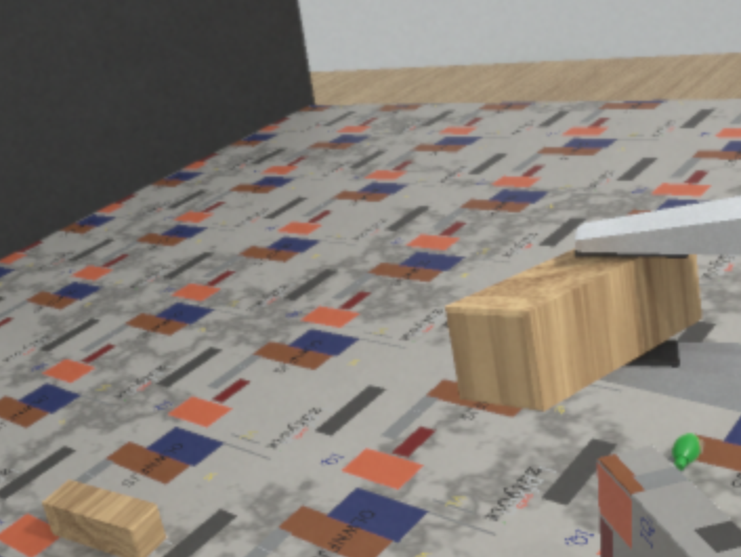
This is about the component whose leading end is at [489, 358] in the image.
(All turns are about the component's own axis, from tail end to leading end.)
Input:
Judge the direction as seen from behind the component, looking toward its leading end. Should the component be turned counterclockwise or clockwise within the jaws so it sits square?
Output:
Counterclockwise
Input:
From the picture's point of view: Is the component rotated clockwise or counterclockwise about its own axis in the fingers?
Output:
Counterclockwise
